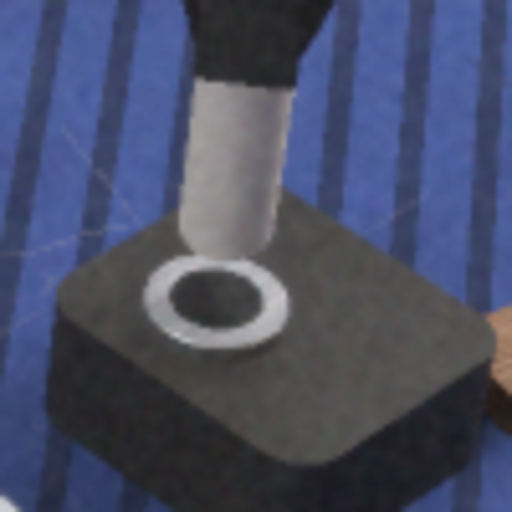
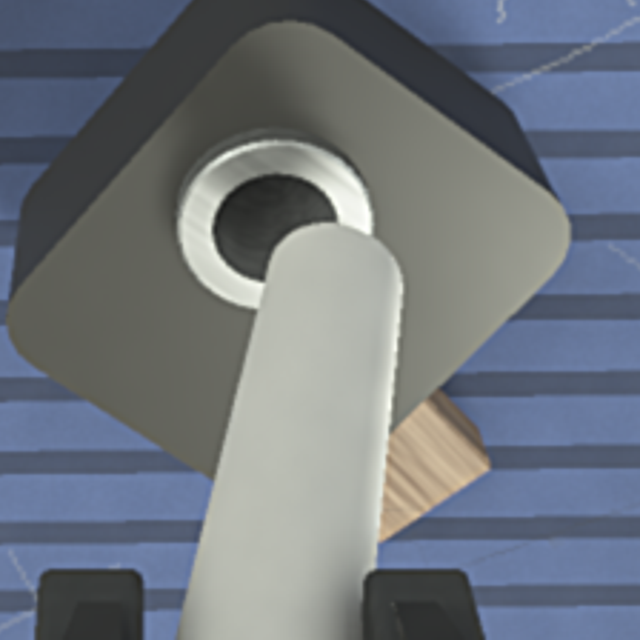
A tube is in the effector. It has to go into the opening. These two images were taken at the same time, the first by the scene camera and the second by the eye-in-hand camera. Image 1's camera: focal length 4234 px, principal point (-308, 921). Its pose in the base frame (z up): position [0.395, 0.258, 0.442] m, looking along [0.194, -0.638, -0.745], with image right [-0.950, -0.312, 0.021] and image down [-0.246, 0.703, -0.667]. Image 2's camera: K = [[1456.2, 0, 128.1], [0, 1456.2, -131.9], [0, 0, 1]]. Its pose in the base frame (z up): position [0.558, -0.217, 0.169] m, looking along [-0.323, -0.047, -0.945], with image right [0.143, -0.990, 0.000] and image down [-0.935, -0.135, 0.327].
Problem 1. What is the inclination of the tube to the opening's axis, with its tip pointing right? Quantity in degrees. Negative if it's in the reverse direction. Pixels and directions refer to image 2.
13

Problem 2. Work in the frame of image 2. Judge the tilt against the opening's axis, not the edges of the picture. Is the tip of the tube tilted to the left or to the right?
The tip is tilted to the right.

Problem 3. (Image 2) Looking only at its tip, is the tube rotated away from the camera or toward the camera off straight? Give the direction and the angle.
Away from the camera, 3°

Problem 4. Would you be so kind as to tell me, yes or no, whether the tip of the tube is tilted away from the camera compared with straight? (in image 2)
Yes

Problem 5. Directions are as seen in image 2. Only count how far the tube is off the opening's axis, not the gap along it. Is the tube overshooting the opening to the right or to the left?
right

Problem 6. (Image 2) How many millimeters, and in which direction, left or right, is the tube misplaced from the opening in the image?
5.3 mm, right

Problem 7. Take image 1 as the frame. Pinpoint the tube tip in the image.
(226, 223)

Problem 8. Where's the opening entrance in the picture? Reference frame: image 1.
(216, 299)

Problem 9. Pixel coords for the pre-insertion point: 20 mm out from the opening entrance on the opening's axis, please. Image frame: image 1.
(231, 194)

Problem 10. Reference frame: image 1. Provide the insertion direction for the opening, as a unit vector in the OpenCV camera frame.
[-0.02, 0.67, 0.74]

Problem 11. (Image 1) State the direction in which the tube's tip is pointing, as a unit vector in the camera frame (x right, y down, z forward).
[0.03, 0.48, 0.88]

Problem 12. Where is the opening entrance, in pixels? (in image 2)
(275, 229)

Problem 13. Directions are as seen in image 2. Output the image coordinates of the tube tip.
(334, 281)

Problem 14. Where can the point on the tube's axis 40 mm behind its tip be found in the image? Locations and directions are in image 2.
(286, 561)

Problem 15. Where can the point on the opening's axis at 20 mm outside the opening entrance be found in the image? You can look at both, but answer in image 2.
(294, 340)

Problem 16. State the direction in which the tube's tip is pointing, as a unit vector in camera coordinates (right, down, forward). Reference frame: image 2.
[0.23, -0.31, 0.92]

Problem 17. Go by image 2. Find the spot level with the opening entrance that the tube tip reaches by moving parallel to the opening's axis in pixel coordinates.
(322, 228)

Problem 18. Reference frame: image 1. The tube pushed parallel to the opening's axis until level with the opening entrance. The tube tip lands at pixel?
(218, 276)

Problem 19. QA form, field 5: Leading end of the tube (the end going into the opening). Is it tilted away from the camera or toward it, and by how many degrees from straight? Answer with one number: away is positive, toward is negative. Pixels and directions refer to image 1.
13°

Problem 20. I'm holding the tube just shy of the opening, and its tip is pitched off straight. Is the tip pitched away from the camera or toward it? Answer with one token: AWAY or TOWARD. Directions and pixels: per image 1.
AWAY
